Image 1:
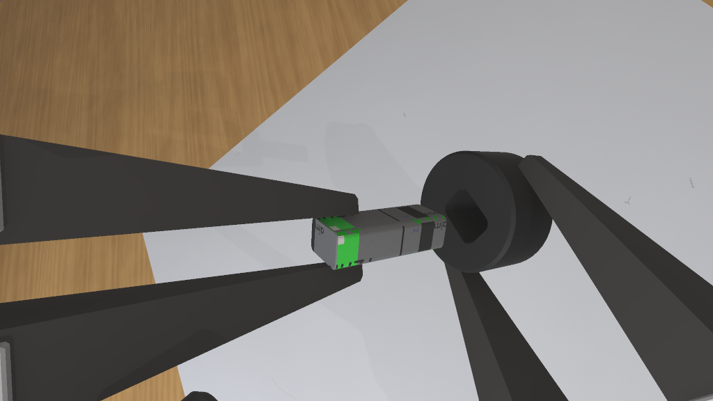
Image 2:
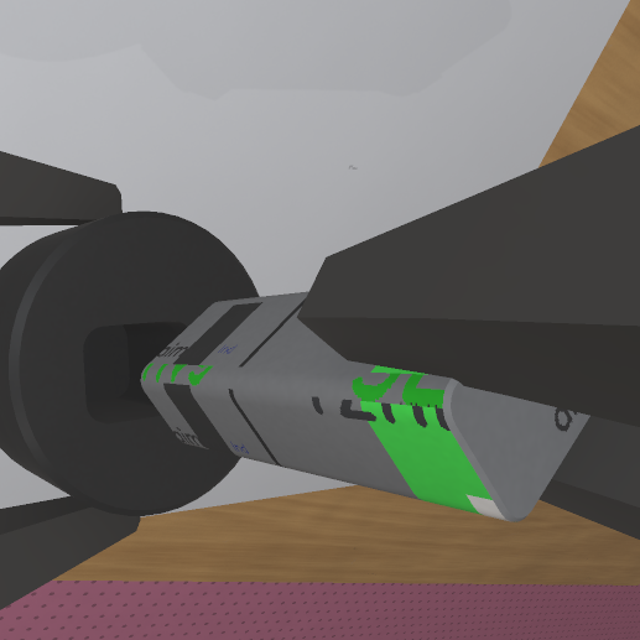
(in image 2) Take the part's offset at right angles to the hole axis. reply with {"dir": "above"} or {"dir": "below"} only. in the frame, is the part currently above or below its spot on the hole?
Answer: {"dir": "above"}
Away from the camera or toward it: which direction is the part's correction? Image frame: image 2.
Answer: Away from the camera.
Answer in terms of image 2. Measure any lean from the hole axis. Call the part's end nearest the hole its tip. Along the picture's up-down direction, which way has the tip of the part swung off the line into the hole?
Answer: Downward
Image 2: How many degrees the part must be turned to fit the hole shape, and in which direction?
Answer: 34° clockwise
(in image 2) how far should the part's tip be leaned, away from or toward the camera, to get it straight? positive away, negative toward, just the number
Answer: -2°
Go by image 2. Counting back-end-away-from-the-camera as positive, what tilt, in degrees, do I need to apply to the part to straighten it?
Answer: 2 degrees
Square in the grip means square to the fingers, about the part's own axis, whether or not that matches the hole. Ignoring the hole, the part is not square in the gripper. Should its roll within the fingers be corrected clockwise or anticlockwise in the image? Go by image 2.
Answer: Anticlockwise
